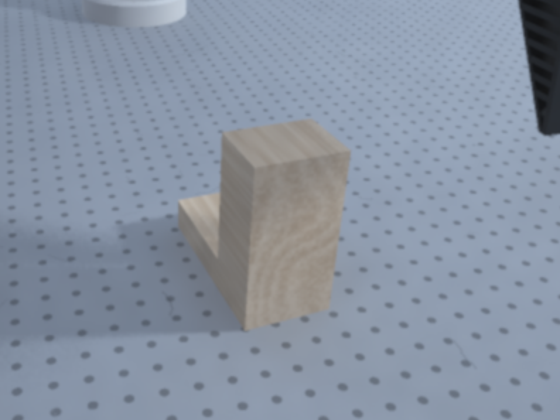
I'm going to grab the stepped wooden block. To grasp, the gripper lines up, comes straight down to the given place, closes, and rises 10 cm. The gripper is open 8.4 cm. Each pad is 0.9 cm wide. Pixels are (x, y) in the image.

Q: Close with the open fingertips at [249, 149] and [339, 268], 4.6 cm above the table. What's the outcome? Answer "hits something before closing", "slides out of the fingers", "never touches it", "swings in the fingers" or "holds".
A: holds
